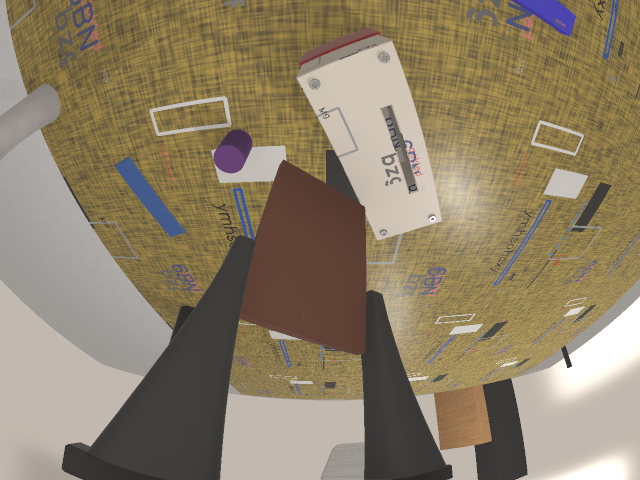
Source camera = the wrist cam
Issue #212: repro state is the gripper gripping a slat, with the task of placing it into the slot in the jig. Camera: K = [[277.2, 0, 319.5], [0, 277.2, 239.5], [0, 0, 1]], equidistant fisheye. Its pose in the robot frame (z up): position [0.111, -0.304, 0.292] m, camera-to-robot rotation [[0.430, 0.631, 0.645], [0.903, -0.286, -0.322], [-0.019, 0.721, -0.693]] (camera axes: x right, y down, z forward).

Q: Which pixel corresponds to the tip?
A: (324, 186)
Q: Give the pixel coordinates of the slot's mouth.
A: (402, 153)
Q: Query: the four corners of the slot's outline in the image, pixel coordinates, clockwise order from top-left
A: (381, 108), (391, 105), (417, 190), (409, 193)
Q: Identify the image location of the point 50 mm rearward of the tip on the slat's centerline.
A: (312, 275)
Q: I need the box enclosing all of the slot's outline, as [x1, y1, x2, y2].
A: [381, 105, 417, 193]
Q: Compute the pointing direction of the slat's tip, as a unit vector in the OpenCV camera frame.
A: [0.09, -0.77, 0.64]
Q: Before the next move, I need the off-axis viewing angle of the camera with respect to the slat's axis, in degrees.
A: 39°
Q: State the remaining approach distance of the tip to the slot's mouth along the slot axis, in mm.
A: 1.7 mm
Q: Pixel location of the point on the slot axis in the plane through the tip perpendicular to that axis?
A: (402, 155)
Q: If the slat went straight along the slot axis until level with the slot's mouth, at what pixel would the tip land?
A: (324, 184)
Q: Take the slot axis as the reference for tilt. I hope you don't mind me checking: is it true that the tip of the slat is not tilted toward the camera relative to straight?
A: No
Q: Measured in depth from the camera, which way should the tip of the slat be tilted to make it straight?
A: Away from the camera
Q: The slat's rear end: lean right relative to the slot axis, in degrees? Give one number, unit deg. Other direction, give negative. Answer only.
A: -5
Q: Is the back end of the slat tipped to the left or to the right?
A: left
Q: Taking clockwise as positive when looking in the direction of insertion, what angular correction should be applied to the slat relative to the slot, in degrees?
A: 31°
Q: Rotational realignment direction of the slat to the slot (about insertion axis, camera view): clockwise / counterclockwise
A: clockwise
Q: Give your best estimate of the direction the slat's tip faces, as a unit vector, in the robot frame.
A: [-0.03, 0.10, -0.99]
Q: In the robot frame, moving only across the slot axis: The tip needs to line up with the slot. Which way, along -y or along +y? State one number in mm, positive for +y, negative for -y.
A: 39.7
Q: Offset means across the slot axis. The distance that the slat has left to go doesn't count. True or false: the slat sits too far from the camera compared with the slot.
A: True
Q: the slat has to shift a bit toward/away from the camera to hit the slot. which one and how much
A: toward, 9.2 mm
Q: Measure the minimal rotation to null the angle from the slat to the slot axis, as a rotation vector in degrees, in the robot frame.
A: [-6, -2, 0]
